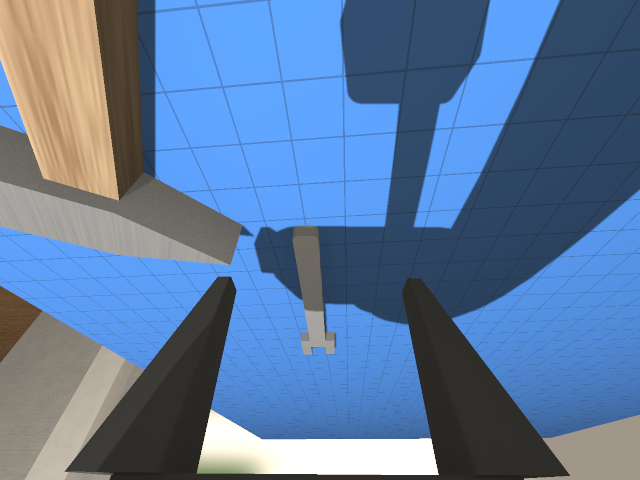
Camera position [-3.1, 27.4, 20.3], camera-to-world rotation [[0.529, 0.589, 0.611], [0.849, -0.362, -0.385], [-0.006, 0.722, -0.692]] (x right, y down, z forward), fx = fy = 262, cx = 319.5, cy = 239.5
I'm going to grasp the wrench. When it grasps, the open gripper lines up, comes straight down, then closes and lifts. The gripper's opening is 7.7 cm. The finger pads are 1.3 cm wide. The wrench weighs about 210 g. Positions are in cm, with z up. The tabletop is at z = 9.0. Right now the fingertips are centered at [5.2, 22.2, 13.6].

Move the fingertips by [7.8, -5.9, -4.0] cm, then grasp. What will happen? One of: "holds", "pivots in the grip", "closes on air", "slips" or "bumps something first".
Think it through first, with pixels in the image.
Open fingertips: [262, 310] and [356, 310]
Their height above the table: 0.6 cm
Way in: clear.
The fingers overlap it by 0.3 cm from their tips.
Width at the pads: 1.4 cm
Once gripped, the pads press on it head-on.
Weight: about 210 g
Center of mass: [314, 313], 0.7 cm horizontally from the middle of where it's gripped
The pads can hold that.
Answer: holds

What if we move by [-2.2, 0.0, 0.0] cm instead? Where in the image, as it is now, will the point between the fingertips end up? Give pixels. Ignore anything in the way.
[290, 257]

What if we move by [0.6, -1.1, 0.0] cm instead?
[306, 296]

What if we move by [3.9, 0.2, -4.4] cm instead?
[353, 256]

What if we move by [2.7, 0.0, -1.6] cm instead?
[345, 284]
